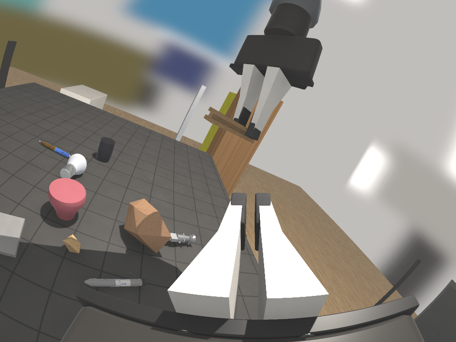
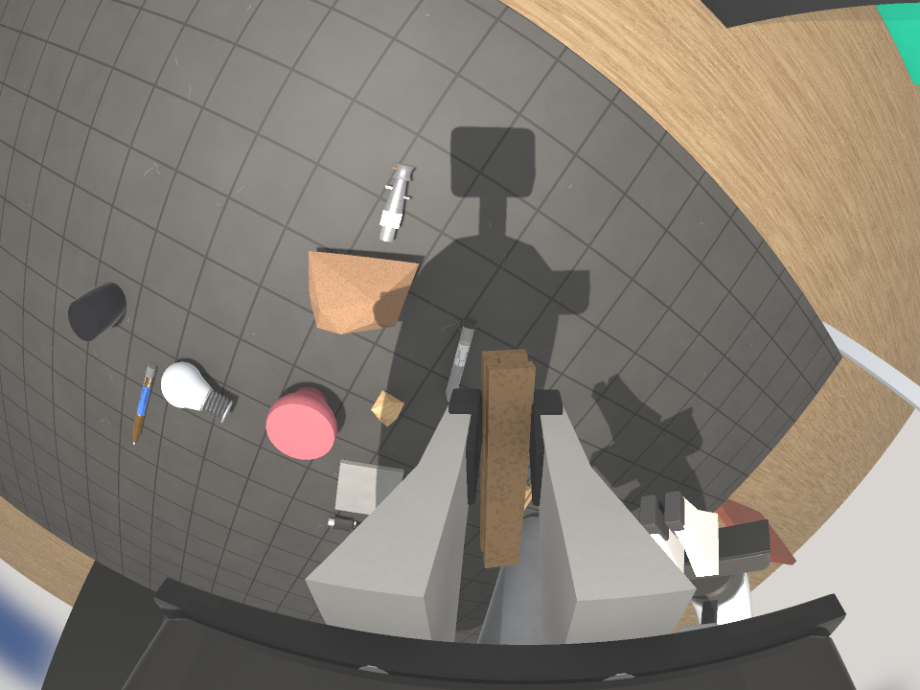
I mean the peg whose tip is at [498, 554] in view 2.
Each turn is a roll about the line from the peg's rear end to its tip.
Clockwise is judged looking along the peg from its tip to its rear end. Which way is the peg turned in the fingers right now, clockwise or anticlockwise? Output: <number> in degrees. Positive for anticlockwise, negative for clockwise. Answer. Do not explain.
-12.1
